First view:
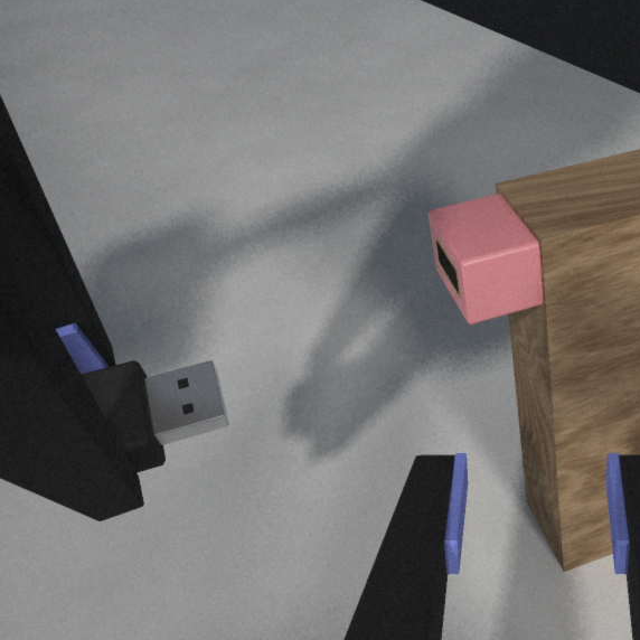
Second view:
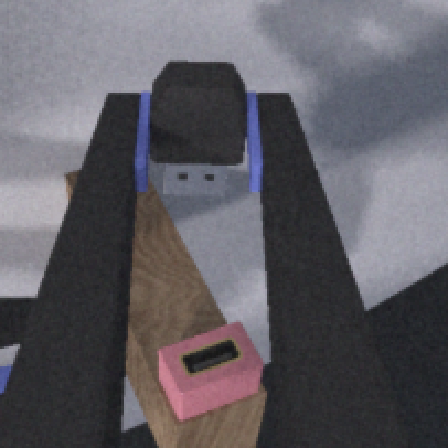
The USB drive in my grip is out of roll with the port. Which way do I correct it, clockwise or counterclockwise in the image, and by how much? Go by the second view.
Counterclockwise, by 23.5°.
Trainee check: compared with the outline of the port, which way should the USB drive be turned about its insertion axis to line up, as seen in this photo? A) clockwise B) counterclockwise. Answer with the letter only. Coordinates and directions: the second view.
B
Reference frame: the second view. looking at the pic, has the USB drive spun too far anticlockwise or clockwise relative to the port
clockwise
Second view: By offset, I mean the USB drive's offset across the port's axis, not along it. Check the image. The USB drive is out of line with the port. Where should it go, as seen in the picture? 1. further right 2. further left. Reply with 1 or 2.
1
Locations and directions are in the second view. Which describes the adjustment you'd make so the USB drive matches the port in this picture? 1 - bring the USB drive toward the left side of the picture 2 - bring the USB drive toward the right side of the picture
2
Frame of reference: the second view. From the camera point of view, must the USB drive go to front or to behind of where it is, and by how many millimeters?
To front, 14.0 mm
